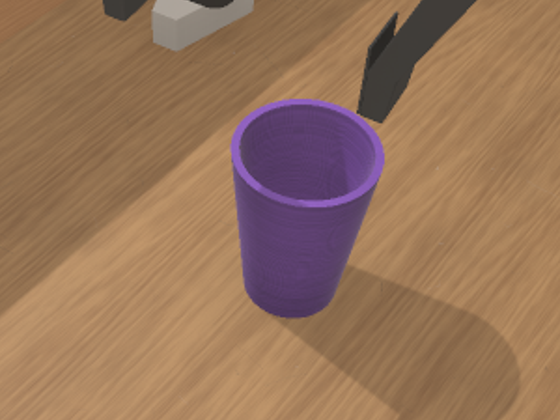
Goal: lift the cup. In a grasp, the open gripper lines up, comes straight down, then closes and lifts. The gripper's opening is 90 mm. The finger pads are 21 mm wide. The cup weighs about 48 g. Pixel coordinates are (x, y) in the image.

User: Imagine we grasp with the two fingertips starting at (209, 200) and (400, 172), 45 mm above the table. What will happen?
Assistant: It's held firmly, and lifts cleanly.
